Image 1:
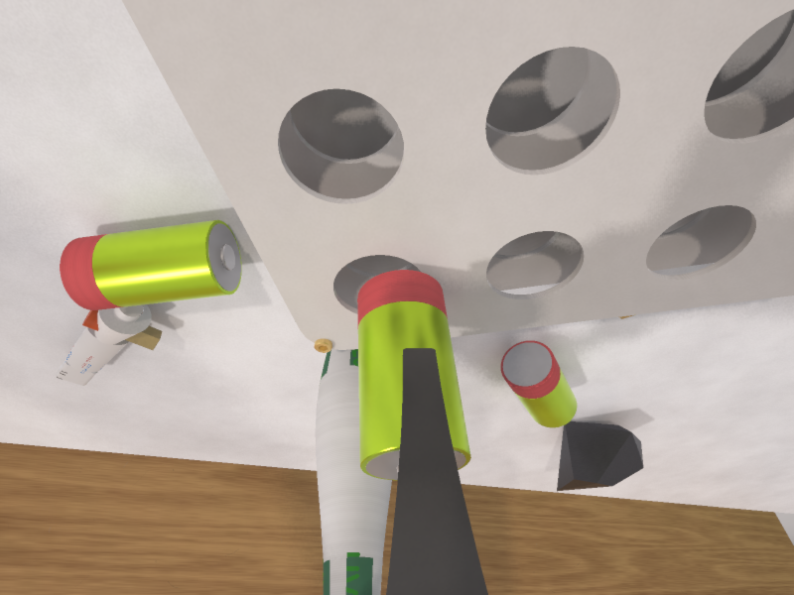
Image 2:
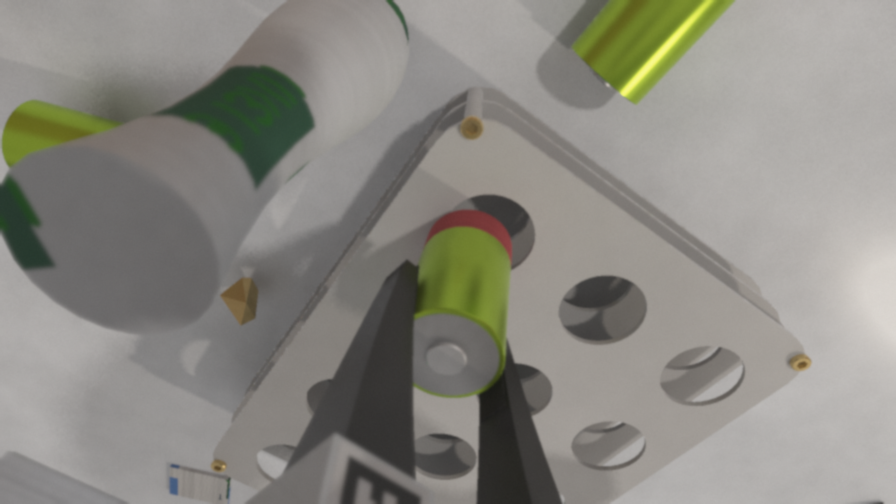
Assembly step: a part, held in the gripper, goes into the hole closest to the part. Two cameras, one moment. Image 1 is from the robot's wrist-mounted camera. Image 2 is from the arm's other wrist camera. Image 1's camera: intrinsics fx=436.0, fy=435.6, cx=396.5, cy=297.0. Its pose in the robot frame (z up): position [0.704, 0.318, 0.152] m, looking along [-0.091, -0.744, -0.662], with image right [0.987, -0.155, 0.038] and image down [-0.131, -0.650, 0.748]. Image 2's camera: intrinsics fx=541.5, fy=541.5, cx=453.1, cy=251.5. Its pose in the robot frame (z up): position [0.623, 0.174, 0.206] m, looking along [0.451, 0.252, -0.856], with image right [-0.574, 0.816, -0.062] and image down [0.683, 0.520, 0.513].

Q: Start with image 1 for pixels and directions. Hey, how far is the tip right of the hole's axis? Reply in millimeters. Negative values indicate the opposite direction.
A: 6
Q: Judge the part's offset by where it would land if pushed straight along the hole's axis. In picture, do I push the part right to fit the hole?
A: No
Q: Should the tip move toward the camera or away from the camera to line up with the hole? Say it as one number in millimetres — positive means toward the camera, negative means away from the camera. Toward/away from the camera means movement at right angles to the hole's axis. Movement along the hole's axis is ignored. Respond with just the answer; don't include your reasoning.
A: 2
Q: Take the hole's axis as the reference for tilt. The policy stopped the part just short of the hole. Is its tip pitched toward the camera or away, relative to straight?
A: Its tip is pitched toward the camera.
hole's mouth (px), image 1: (379, 288)
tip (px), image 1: (400, 297)
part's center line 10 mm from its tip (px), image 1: (402, 324)
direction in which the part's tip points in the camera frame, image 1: [-0.07, -0.79, 0.62]
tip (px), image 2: (469, 247)
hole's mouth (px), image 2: (488, 236)
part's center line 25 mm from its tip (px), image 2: (459, 293)
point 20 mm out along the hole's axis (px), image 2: (487, 272)
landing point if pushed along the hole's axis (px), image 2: (469, 244)
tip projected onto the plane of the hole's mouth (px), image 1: (400, 292)
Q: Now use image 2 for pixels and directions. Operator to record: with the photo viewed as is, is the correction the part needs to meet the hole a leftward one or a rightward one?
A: Rightward
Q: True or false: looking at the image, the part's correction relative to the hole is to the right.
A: True
